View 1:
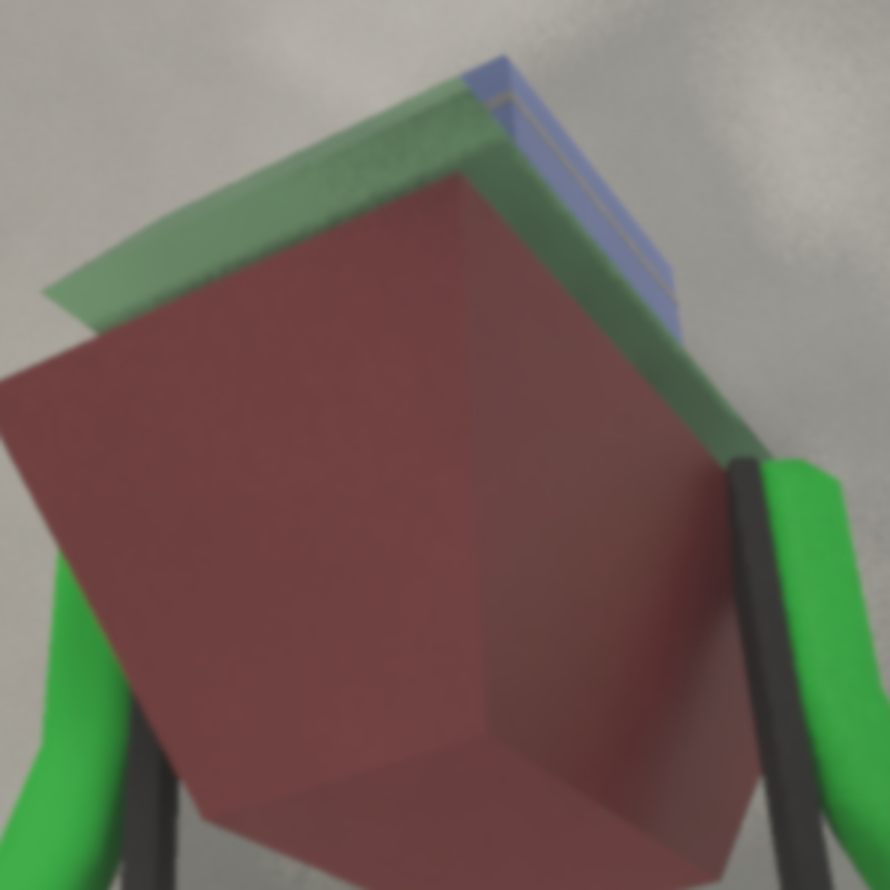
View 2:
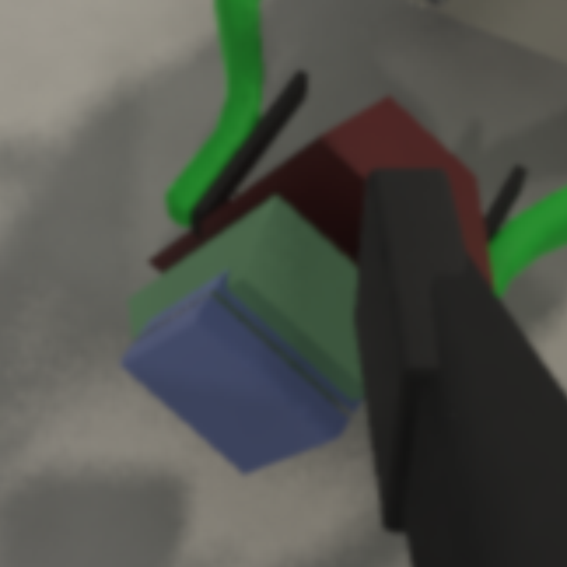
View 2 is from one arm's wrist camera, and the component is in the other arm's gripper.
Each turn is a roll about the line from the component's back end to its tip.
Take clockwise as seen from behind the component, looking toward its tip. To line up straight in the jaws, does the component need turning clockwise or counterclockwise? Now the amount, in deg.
clockwise, 29.7°

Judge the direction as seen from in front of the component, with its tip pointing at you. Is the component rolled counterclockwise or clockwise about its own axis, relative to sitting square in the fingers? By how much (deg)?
clockwise, 29.7°

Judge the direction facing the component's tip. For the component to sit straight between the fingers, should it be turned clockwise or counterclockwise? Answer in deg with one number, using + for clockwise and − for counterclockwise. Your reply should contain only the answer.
-29.7

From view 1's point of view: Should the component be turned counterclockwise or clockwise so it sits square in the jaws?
clockwise
